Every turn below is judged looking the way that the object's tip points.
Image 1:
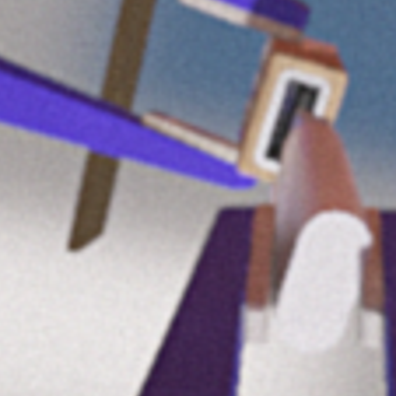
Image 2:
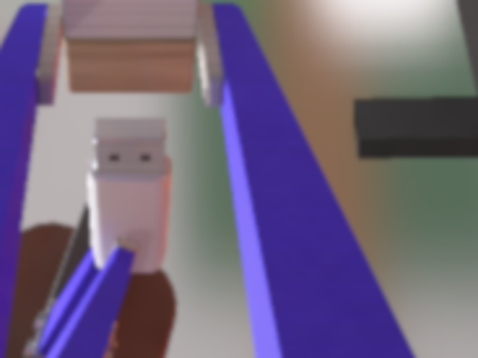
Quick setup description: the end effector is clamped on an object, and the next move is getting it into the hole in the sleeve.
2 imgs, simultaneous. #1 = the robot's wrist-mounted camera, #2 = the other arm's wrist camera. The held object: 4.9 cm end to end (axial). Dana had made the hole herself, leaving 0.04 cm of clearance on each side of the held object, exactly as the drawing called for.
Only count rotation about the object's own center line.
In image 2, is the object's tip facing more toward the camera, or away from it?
toward
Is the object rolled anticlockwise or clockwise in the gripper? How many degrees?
16 degrees clockwise
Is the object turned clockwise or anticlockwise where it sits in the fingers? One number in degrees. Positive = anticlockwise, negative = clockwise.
-16
